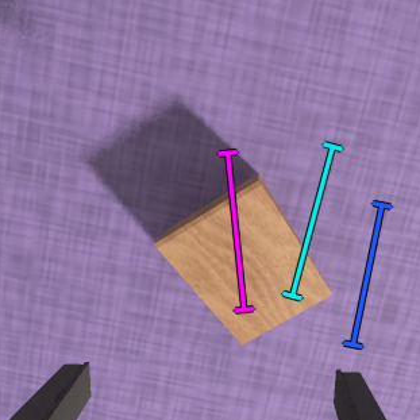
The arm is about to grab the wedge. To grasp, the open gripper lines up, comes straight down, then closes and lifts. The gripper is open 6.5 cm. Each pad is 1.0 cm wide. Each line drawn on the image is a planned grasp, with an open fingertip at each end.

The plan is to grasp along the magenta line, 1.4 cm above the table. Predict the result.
It slips out of the fingers as they lift.
